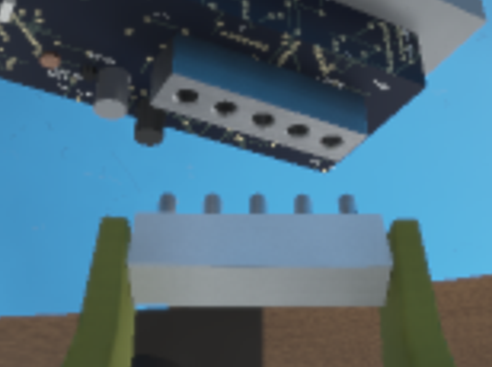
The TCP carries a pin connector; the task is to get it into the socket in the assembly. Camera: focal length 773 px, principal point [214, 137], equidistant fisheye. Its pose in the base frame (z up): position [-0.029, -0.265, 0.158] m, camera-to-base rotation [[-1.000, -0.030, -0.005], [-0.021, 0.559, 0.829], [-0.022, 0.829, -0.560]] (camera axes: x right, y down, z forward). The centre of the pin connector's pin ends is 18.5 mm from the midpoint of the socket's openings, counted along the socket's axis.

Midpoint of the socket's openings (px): [262, 121]
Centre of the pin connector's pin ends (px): [257, 200]
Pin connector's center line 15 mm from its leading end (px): [258, 255]
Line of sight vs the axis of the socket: 55 deg
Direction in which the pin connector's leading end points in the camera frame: [0.03, -0.53, 0.85]
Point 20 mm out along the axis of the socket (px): [263, 212]
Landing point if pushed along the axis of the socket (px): [256, 116]
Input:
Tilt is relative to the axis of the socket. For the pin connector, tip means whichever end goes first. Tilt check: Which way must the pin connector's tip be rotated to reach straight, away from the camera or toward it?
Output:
The tip must be rotated 24° toward the camera.
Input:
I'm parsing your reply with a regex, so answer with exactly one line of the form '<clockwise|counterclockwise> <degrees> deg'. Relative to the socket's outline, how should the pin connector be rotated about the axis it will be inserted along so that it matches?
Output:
clockwise 27 deg
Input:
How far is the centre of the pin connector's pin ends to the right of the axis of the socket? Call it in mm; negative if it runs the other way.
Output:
-1.1
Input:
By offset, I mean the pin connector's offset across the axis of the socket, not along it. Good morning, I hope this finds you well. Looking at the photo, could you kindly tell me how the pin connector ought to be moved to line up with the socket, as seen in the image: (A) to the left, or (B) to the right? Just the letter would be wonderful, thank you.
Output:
B
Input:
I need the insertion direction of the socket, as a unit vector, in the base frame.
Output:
[0.00, 0.00, -1.00]
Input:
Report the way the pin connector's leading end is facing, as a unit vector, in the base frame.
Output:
[-0.02, 0.40, -0.92]
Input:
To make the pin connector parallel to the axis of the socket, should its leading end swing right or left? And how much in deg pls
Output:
Right, 1 deg
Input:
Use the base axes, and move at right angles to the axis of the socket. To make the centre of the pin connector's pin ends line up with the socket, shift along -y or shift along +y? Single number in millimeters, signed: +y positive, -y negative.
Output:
1.5
